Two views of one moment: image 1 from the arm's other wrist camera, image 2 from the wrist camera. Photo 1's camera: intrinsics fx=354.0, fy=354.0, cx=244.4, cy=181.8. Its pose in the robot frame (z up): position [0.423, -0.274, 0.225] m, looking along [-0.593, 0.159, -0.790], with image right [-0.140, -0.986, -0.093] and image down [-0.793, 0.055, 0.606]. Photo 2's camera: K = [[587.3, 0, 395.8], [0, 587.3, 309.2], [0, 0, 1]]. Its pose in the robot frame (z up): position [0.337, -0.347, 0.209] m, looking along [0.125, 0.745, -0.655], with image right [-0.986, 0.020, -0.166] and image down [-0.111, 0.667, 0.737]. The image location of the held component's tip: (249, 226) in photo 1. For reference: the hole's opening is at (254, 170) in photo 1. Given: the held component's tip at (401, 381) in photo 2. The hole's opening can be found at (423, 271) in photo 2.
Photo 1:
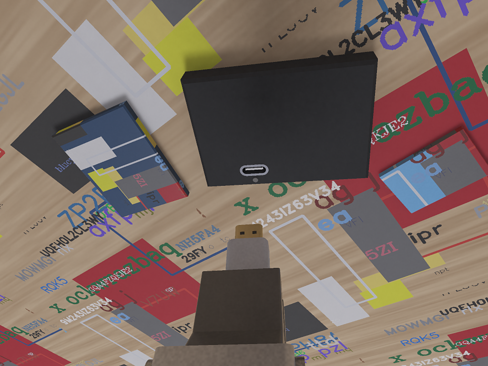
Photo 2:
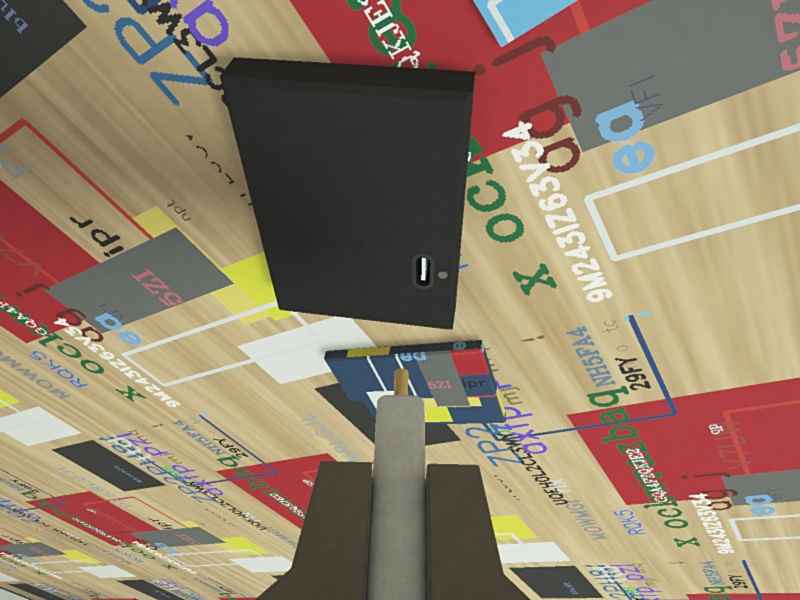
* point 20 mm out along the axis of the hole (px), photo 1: (249, 205)
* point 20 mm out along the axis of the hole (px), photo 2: (409, 343)
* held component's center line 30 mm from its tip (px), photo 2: (397, 543)
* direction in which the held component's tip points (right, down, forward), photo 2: [0.02, -0.71, 0.70]
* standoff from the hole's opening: 30 mm
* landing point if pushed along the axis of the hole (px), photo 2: (423, 269)
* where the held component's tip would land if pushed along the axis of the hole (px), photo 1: (255, 170)
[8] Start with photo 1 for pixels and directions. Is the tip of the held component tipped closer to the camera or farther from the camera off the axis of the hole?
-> closer
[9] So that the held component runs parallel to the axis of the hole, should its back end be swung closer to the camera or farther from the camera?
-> closer
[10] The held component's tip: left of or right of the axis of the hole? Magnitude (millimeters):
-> right, 1 mm
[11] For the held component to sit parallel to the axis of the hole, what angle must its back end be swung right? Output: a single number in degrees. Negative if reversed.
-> -5
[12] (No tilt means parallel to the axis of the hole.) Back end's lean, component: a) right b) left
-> a
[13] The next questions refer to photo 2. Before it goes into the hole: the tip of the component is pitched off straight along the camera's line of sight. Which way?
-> Away from the lens
